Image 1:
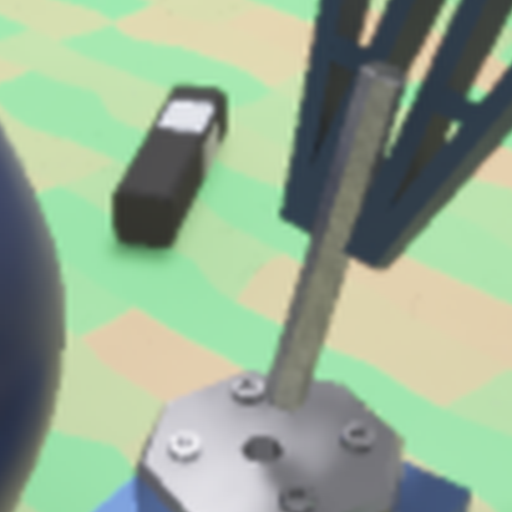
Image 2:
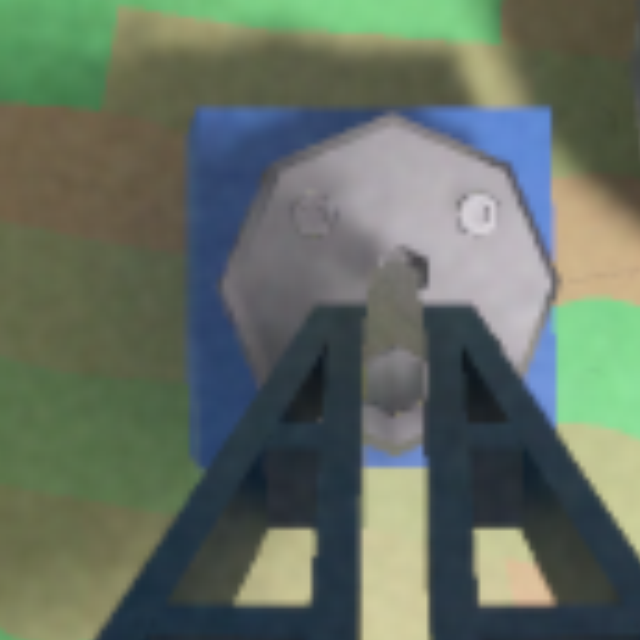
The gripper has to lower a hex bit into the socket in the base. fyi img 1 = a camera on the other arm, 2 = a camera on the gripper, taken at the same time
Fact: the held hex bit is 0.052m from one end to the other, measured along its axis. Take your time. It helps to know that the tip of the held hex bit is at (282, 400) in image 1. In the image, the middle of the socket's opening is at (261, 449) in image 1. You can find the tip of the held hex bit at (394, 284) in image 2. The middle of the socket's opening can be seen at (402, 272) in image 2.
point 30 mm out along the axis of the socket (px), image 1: (263, 282)
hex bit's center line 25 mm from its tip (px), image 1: (328, 254)
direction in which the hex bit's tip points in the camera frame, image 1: [-0.24, 0.81, 0.53]
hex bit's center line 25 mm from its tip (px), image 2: (394, 323)
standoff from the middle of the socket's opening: 9.4 mm
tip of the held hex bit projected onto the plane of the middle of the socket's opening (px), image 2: (381, 286)
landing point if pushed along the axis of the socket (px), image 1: (281, 450)
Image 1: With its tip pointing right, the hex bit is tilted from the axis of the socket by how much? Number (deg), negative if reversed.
-13.5
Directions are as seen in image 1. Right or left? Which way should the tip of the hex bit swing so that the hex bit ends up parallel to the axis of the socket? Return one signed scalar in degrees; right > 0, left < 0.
+13.5
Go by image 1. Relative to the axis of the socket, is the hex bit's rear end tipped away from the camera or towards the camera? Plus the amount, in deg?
3.9° away
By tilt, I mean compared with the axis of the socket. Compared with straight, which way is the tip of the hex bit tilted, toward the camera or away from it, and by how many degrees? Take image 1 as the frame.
Toward the camera, 3.9°
